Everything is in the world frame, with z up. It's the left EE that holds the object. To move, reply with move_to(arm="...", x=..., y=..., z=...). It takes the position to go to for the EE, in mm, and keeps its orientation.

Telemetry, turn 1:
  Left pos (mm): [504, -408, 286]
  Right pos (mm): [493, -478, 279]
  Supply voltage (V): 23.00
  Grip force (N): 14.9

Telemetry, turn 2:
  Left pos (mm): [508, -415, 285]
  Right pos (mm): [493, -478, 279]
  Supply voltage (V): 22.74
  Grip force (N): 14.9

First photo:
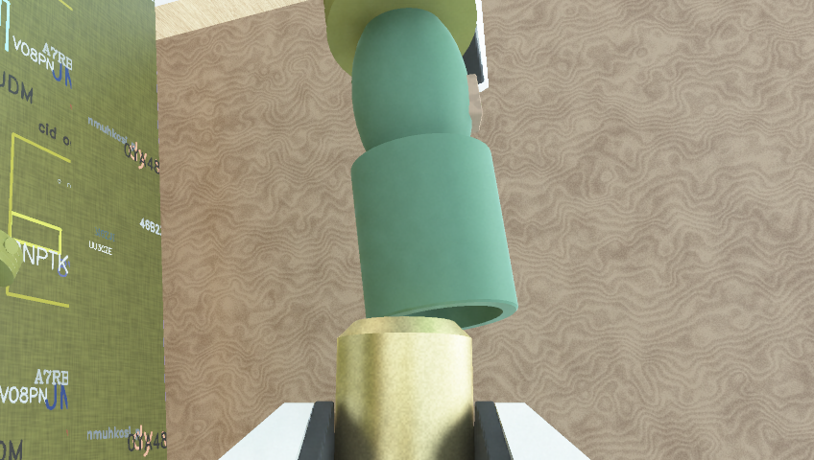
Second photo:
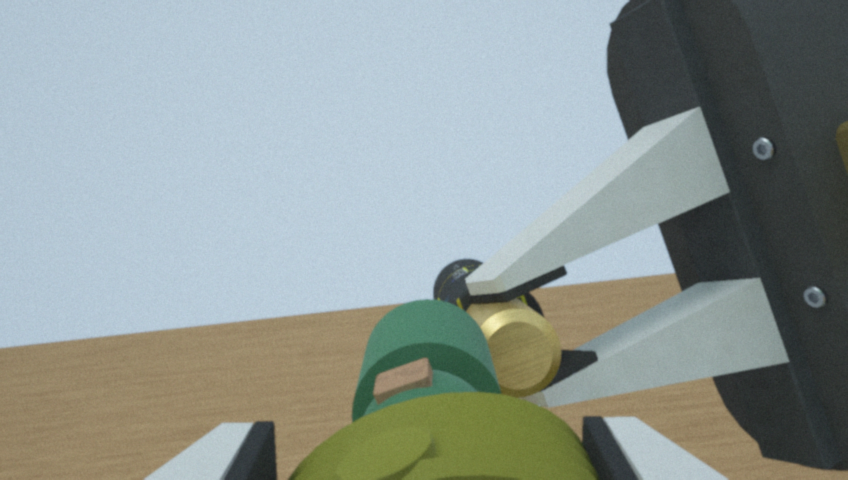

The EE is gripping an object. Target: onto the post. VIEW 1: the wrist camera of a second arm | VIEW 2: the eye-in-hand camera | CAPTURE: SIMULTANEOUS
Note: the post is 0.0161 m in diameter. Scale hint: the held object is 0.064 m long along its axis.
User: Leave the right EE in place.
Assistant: move_to(arm="right", x=493, y=-478, z=279)
